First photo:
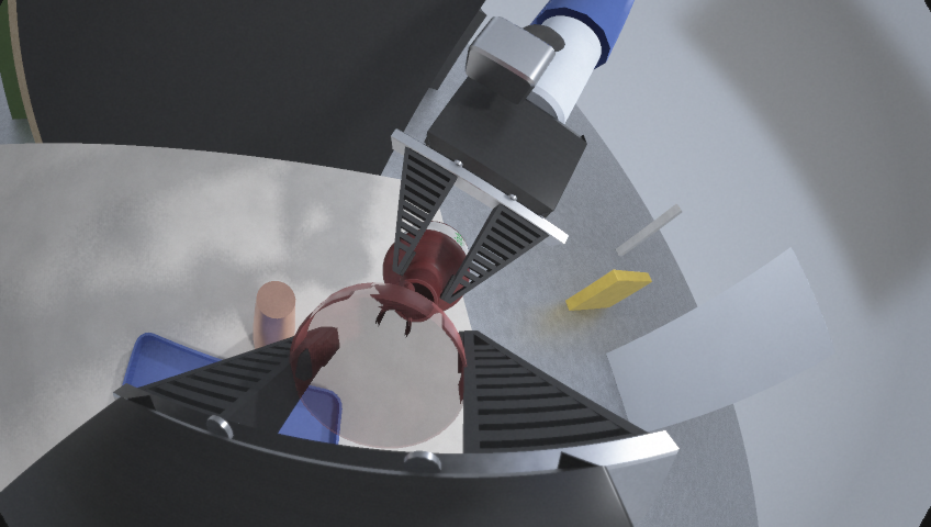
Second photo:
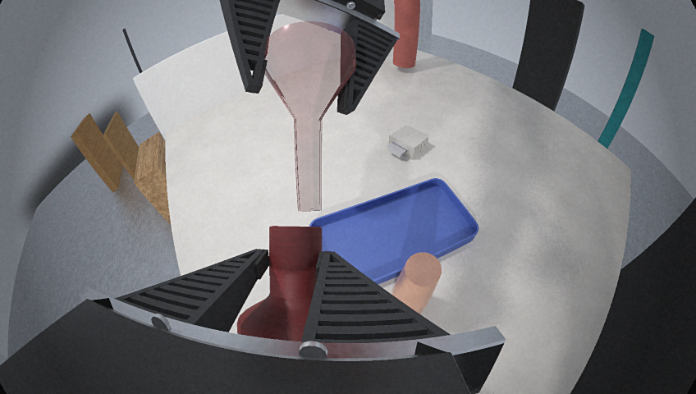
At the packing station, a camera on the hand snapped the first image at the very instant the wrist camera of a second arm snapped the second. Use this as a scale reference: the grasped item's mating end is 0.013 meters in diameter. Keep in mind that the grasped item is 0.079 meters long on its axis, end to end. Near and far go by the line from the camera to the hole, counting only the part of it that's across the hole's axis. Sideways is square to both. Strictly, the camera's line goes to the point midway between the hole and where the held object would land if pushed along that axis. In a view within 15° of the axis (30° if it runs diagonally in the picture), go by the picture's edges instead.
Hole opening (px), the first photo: [414, 301]
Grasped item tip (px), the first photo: [404, 291]
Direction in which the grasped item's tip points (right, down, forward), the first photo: [-0.08, -0.19, 0.98]
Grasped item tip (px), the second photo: [309, 211]
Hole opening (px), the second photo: [295, 226]
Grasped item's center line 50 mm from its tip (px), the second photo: [308, 101]
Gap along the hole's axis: 6.8 mm
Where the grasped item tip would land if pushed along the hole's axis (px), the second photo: [309, 226]
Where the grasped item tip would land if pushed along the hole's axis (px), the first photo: [406, 286]

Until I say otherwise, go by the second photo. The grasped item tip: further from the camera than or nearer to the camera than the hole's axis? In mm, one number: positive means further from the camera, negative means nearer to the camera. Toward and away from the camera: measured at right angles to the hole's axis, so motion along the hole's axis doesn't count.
-6.2

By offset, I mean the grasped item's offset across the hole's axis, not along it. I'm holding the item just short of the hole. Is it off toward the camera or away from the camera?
It's off toward the camera.

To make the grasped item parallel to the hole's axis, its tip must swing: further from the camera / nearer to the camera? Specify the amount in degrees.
Nearer, 5.7 degrees

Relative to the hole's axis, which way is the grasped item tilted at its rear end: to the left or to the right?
Left

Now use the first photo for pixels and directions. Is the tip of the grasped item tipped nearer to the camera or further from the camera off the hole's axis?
Further

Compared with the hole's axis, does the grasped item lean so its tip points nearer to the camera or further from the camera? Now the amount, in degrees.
Further, 5.9 degrees

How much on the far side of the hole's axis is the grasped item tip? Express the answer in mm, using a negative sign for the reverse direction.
-5.8
